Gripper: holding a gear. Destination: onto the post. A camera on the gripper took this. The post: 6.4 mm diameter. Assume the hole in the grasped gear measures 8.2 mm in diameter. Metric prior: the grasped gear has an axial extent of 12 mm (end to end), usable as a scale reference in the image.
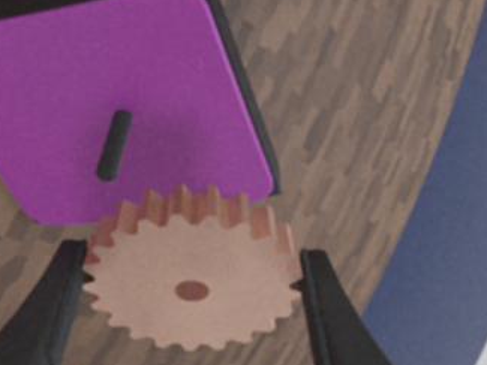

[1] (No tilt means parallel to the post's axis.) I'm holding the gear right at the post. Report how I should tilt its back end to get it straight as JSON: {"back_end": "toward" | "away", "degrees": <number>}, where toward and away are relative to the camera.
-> {"back_end": "away", "degrees": 10}
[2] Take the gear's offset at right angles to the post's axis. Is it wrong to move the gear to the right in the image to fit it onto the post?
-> Yes
